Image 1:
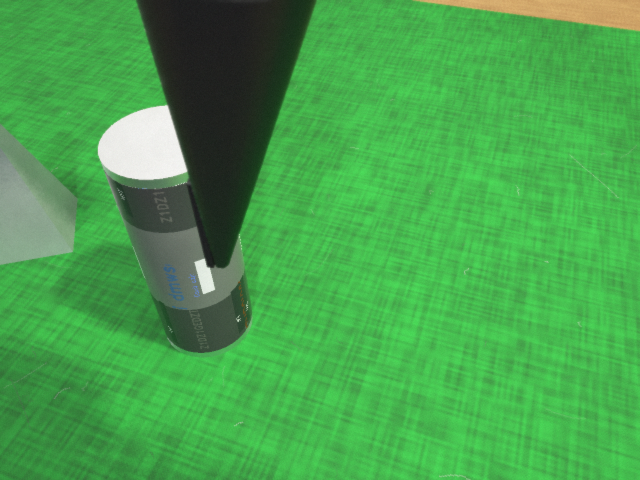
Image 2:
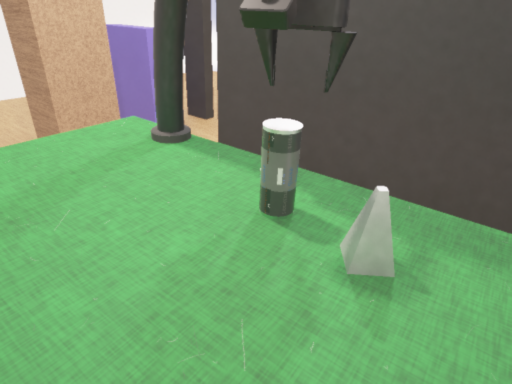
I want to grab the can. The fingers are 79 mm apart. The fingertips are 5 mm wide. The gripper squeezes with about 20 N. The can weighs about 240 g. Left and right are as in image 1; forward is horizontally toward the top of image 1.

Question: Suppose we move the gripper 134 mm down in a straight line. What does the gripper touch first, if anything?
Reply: The can
